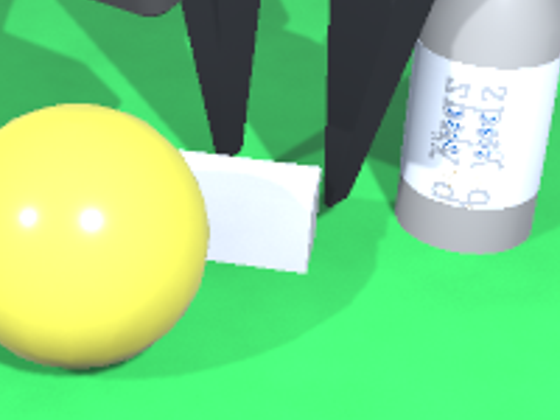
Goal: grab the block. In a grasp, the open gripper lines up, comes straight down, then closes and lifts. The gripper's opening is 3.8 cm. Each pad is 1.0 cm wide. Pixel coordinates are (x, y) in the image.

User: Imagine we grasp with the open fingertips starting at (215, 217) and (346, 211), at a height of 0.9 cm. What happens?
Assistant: A finger hits the block on the way in.
